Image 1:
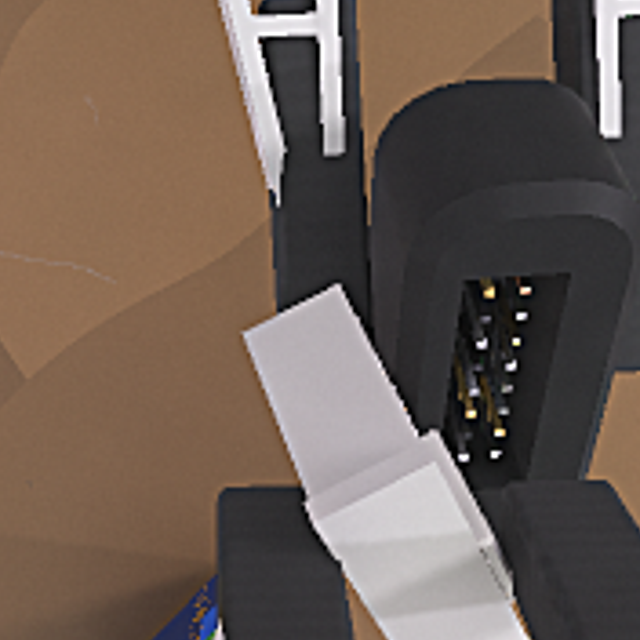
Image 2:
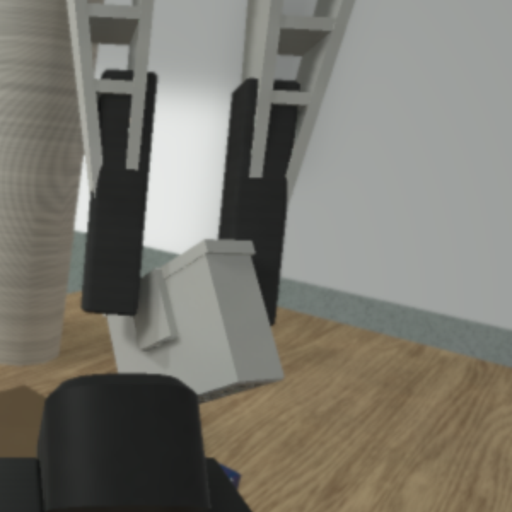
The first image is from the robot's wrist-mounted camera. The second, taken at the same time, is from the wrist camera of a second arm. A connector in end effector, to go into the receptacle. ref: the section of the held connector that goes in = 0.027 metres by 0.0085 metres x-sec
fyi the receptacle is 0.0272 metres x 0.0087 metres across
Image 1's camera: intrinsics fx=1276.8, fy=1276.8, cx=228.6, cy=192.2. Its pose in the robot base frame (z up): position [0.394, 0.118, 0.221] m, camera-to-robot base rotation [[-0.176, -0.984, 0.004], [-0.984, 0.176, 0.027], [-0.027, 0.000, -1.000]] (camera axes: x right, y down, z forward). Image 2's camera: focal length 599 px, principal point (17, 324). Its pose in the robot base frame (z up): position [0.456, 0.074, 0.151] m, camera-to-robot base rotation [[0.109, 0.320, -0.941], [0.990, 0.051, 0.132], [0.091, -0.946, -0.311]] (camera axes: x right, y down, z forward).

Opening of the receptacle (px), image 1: (497, 391)
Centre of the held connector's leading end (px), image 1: (348, 409)
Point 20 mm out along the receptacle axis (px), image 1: (565, 593)
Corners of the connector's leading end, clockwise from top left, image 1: (241, 330), (337, 281), (441, 478), (357, 520)
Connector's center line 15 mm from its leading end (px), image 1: (411, 544)
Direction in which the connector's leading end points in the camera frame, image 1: [-0.24, -0.54, 0.81]
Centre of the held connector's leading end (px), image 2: (197, 401)
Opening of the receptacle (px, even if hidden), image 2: (112, 409)
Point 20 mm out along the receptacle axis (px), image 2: (106, 292)
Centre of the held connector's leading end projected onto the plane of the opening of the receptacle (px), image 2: (198, 408)
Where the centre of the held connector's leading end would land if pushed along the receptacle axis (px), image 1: (346, 399)
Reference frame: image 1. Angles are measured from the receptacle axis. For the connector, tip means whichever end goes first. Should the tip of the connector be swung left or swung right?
It should be swung right.
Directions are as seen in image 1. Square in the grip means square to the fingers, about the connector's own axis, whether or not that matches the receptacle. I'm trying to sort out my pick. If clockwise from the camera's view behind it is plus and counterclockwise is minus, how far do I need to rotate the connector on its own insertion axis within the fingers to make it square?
23°
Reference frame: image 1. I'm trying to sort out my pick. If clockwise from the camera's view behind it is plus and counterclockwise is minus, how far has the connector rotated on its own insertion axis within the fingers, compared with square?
-23°
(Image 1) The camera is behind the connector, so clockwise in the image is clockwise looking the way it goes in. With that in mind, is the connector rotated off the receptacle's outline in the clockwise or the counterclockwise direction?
It's rotated off in the counterclockwise direction.
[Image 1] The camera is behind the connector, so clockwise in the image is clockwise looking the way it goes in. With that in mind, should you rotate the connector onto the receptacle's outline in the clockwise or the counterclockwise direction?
Rotate it in the clockwise direction.
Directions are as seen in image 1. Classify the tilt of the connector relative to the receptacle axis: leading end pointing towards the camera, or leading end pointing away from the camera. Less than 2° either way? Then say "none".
Away
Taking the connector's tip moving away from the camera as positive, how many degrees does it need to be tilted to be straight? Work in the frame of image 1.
-3°
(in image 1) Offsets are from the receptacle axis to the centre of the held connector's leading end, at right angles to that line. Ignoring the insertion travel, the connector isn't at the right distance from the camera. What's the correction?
Move it farther from the camera.
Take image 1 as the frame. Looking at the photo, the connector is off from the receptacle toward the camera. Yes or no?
Yes
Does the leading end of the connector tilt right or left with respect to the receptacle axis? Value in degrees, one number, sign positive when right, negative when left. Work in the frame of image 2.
7
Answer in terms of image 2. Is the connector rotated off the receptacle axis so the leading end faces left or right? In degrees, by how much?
7° right
